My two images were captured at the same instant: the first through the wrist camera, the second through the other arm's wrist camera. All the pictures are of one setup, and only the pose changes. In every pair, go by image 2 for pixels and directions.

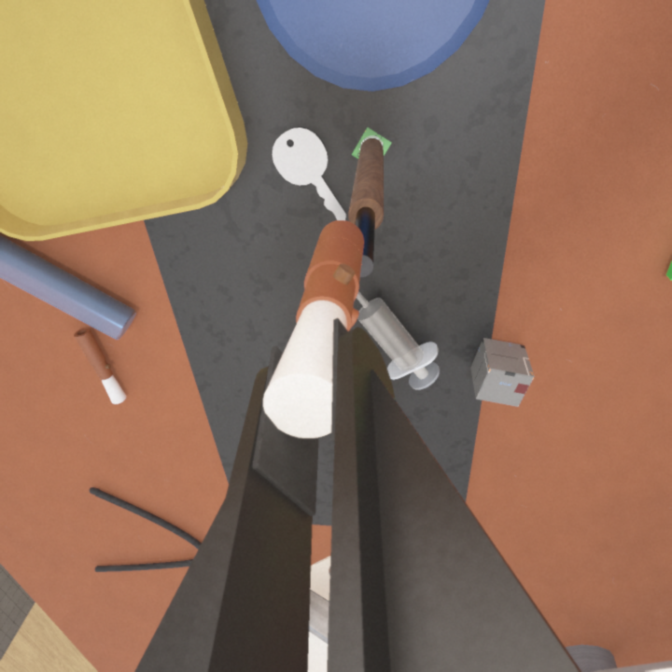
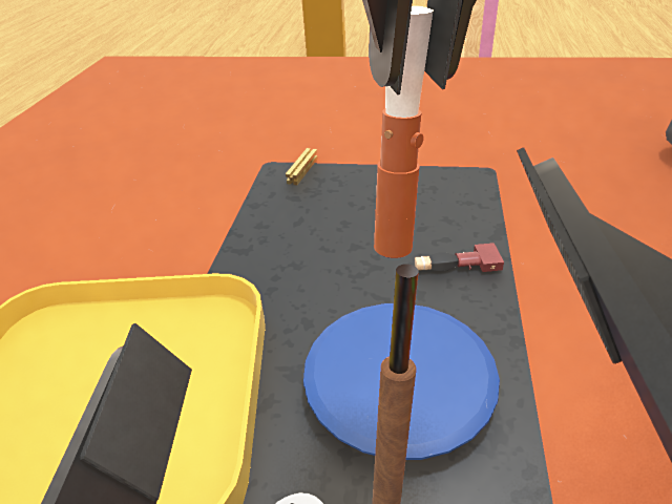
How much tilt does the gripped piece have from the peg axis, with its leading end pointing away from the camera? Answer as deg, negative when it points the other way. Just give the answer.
-2
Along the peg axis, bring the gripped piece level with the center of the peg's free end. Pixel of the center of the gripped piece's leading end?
(392, 253)

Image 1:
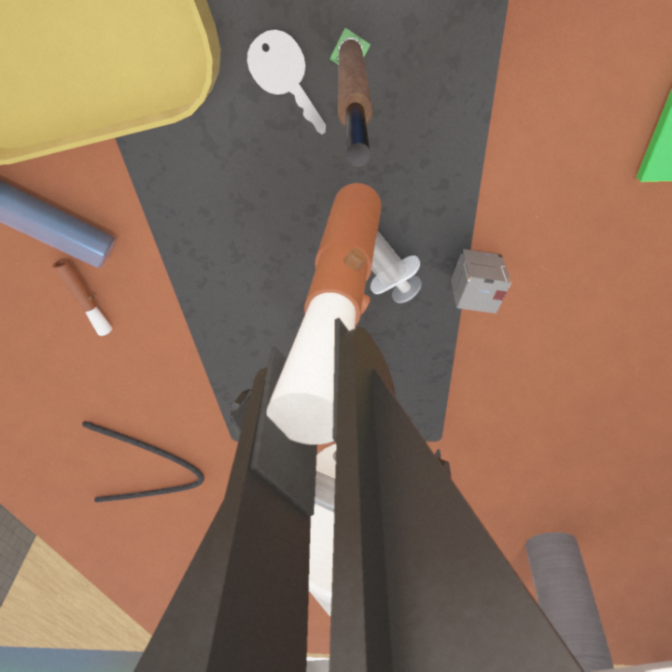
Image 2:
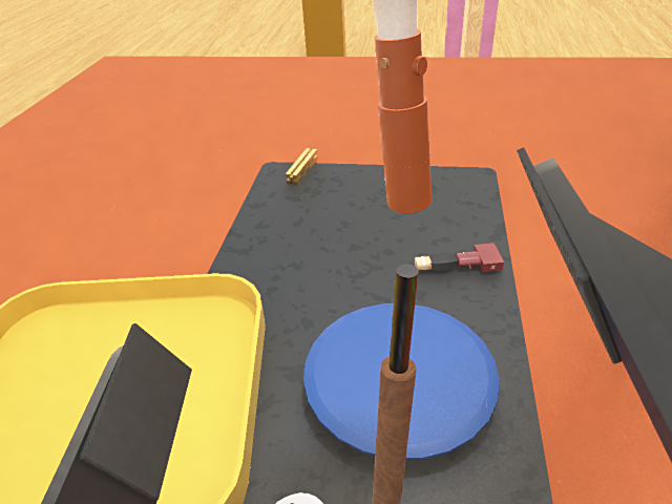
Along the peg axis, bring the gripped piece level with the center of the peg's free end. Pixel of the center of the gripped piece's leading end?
(403, 277)

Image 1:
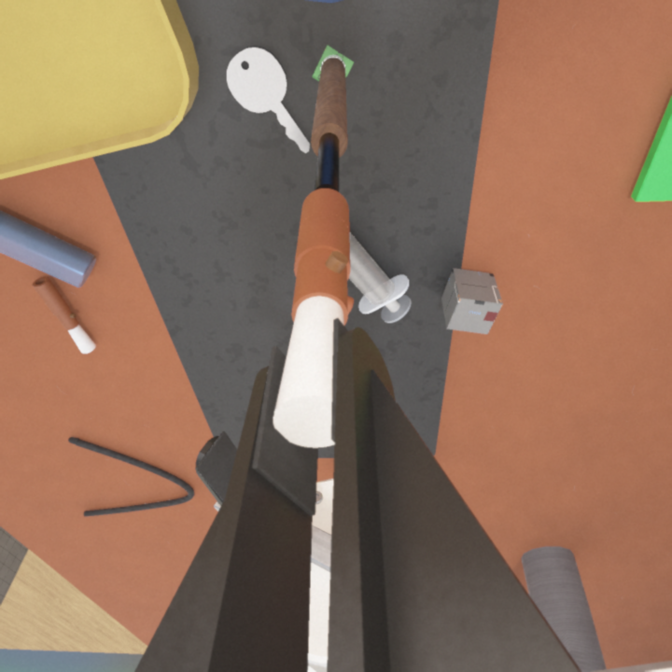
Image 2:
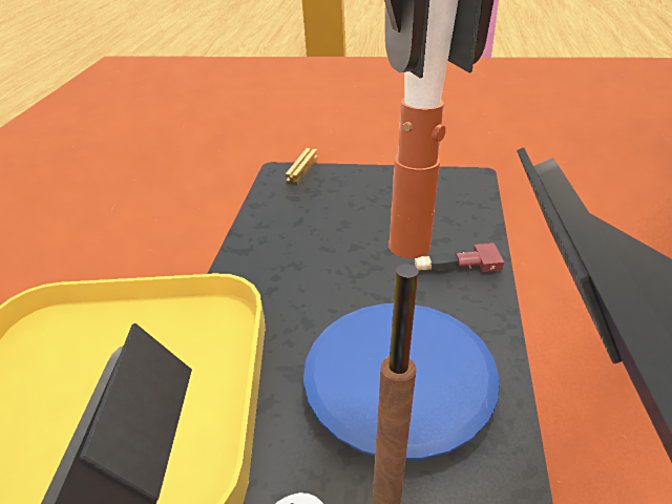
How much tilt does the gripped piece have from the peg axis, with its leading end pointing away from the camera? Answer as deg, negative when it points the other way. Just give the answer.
0
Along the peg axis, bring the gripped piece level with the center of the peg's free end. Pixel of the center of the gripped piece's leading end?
(407, 270)

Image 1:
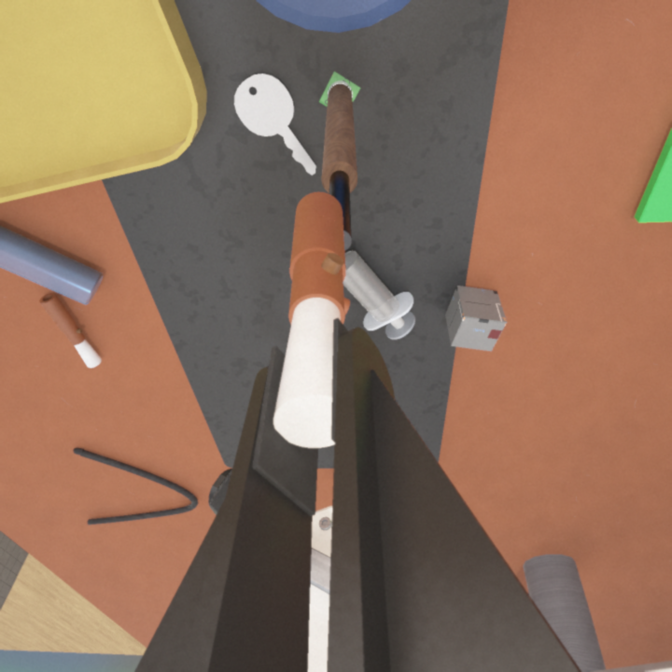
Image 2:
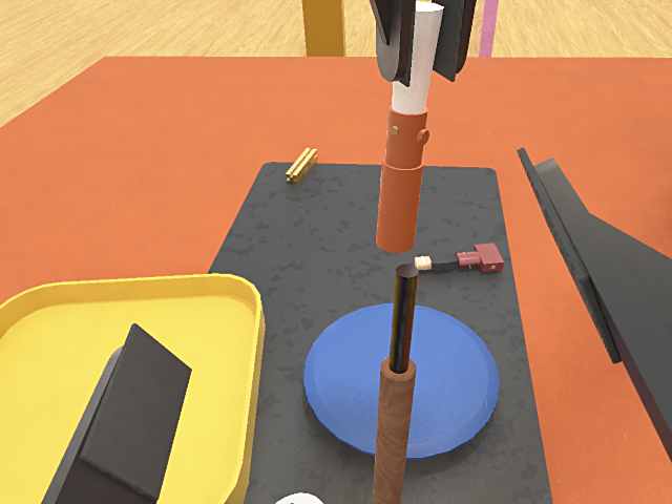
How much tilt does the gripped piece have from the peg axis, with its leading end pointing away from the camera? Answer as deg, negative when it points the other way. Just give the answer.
-1
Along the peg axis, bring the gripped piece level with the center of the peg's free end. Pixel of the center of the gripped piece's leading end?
(394, 250)

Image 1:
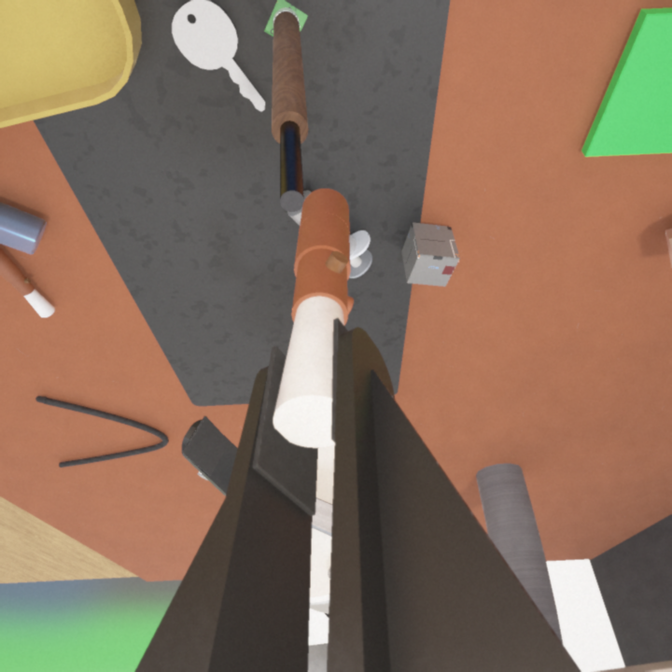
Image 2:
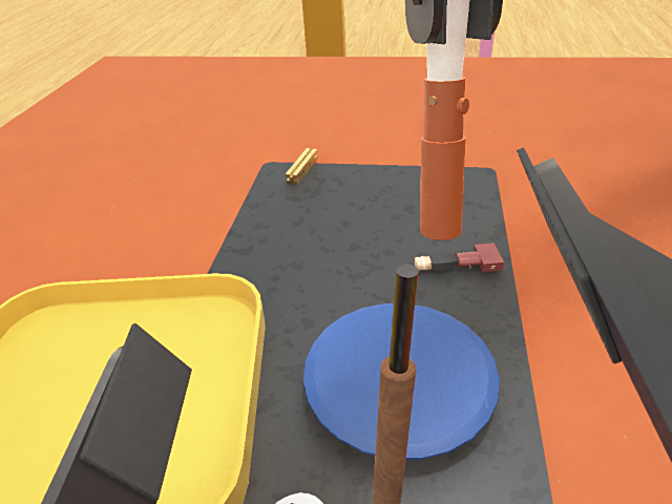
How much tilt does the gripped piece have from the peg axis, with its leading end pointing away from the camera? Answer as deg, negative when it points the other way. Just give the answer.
-9
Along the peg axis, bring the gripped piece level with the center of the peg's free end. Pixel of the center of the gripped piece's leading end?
(436, 264)
